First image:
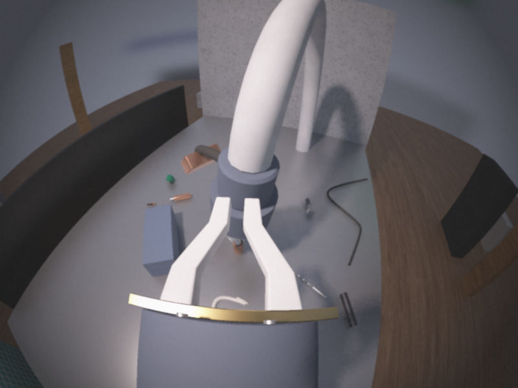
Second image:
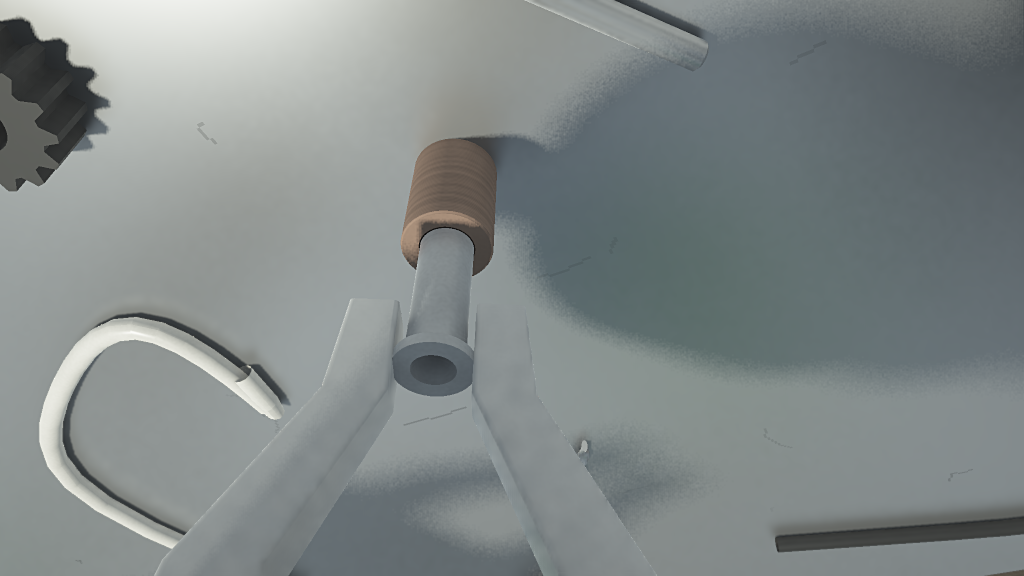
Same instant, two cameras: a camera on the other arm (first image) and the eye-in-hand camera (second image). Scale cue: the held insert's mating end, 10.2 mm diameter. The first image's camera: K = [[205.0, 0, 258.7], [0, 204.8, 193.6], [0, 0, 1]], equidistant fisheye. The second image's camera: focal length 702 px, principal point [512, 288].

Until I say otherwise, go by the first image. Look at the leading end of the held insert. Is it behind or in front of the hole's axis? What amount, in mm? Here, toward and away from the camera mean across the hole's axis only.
Behind, 0.1 mm

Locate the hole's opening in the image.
[237, 242]

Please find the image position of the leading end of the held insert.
[237, 242]

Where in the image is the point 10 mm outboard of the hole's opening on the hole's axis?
[237, 238]

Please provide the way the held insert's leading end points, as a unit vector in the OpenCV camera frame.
[-0.04, 0.74, 0.67]

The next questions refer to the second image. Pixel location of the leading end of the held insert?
[447, 248]

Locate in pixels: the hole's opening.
[447, 248]

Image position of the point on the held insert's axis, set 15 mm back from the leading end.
[440, 305]

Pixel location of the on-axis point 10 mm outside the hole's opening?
[442, 285]

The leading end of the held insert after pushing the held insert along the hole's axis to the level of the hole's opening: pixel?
[447, 248]

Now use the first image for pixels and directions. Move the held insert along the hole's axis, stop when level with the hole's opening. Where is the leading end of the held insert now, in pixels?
[237, 242]
